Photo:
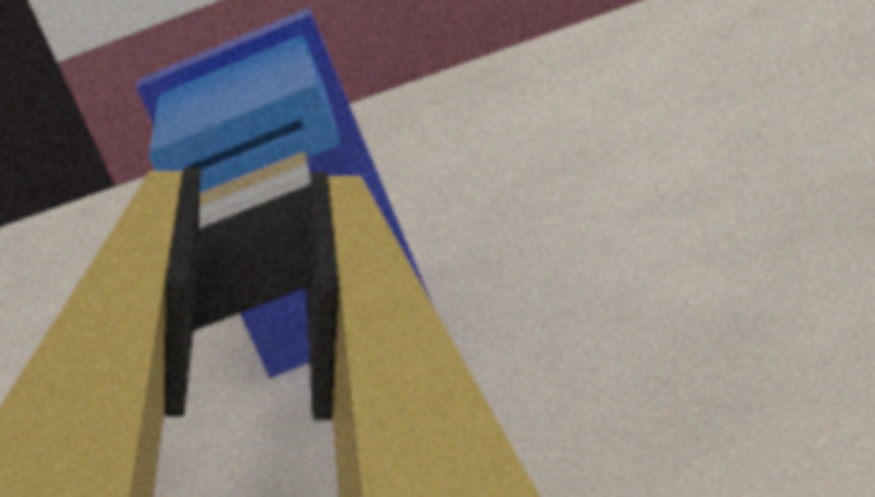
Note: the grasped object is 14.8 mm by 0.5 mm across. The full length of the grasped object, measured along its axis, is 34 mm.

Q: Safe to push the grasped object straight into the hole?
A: No. Swing the grasped object's rear end 5° toward the viewer, pivoting on its tip. Then push it straight in.

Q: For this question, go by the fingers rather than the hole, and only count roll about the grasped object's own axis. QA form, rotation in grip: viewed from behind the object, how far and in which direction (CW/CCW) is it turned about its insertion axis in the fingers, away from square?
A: 24° CCW
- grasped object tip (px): (246, 176)
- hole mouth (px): (244, 148)
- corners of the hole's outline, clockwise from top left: (185, 167), (300, 120), (303, 129), (189, 176)
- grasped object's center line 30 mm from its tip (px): (253, 288)
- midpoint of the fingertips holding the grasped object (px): (253, 228)
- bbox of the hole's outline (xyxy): [185, 120, 303, 176]
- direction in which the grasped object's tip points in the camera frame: [-0.04, -0.33, 0.94]
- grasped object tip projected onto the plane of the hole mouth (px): (245, 149)
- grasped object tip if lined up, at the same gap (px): (246, 175)
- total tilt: 5°
